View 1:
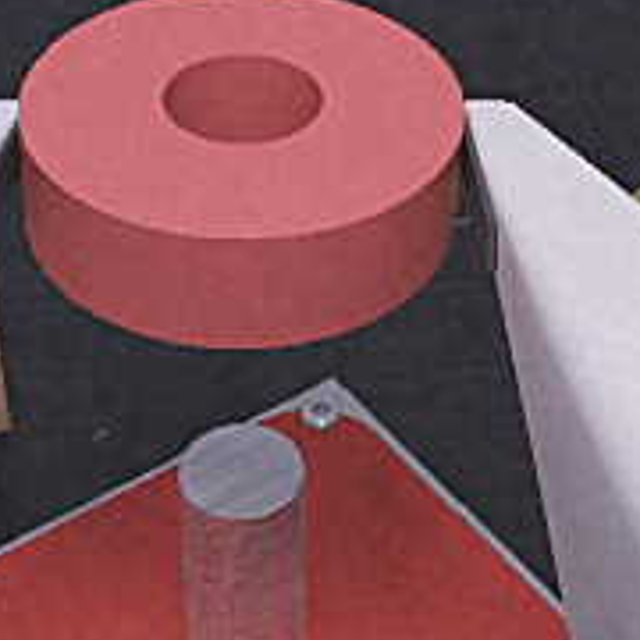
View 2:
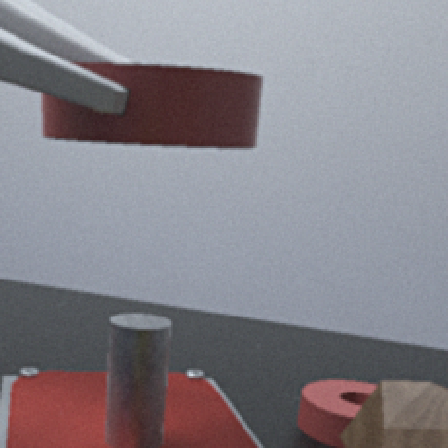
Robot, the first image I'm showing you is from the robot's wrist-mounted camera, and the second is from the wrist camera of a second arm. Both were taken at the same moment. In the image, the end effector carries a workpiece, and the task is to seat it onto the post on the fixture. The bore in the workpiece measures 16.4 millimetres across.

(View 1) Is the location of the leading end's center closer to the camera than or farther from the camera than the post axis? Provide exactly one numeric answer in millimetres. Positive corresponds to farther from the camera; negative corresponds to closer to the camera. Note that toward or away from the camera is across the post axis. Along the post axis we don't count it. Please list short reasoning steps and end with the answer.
View 1: leading end at [241, 201], post at [241, 470]
View 2: leading end at [149, 142], post at [141, 321]
Let g be the gap along the axis, d the offset away from view 1's camera, and s the offset to the right in view 1
s ≈ 0.9 mm
In view 1 it looks 26.8 mm out along the axis: 0.69 g + 0.72 d = 26.8
In view 2 it looks 37.5 mm out along the axis: 0.97 g - 0.09 d - 0.22 s = 37.5
Solving: g = 38.9 mm, d = 0.0 mm
Final answer: 0.0

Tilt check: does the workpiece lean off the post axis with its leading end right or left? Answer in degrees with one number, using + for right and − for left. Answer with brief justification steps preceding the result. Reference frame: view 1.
Leading end at [241, 201]
10 mm back along its center line: [242, 122]
If it were straight, that would be at [239, 122]
The difference has a component of 3.2 px right
At about 9.75 px/mm, that's 3.2 / 9.75 = 0.3 mm
Its back end leans asin(0.3 / 10) = 2° that way, so its leading end points left
Final answer: -2
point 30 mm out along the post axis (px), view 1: [234, 267]
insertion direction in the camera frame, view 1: [0.00, 0.89, 0.45]
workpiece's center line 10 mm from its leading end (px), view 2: [151, 89]
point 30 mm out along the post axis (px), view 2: [149, 186]
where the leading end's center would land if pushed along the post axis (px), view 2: [139, 321]
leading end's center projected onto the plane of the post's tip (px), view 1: [249, 470]

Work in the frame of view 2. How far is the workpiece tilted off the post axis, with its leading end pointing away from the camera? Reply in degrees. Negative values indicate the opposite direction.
1

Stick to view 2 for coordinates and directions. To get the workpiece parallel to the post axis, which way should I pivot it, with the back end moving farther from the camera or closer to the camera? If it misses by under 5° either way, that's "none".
none
